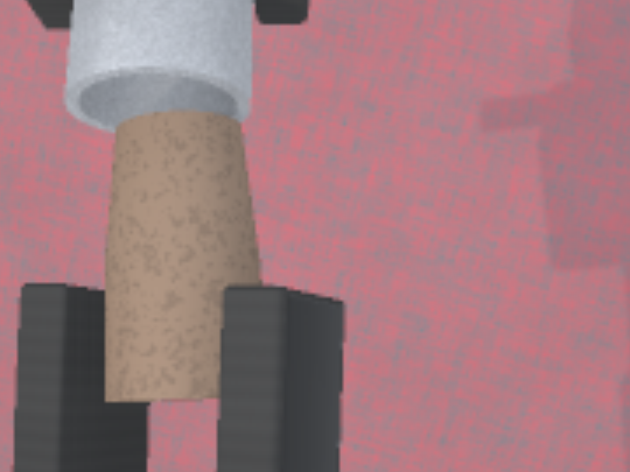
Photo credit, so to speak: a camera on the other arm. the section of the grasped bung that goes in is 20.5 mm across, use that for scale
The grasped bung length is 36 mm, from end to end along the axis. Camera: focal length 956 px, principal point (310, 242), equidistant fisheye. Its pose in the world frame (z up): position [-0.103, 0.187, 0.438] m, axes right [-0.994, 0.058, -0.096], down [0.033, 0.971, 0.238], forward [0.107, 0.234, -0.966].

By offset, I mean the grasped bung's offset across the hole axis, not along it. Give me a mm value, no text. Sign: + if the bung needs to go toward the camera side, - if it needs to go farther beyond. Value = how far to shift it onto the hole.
4.3
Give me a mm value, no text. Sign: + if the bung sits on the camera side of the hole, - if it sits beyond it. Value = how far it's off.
-4.3
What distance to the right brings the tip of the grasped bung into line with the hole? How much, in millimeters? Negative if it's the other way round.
-3.0
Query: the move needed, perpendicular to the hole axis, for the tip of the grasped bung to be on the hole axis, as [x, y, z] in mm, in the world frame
[1.7, -2.3, 4.4]
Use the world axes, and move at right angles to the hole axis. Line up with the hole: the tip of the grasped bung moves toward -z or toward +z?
+z
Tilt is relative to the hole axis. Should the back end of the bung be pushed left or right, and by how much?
Left, 3.5°
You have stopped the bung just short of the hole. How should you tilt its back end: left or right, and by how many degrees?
Left, 3.5°
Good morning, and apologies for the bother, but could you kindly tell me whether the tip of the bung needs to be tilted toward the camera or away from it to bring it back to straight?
Away
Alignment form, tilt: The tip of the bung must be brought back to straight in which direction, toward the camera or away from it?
The tip must be brought back 4.2° away from the camera.
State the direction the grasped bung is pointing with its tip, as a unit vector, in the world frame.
[0.04, -0.92, -0.39]
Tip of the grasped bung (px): (178, 129)
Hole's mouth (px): (157, 106)
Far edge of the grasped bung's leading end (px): (177, 146)
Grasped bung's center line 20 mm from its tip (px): (182, 276)
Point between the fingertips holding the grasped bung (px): (184, 292)
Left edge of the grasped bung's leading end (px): (115, 131)
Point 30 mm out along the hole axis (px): (148, 332)
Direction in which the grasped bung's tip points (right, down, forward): [-0.05, -0.98, 0.17]
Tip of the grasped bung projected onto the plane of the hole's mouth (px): (179, 119)
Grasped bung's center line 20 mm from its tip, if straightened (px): (173, 274)
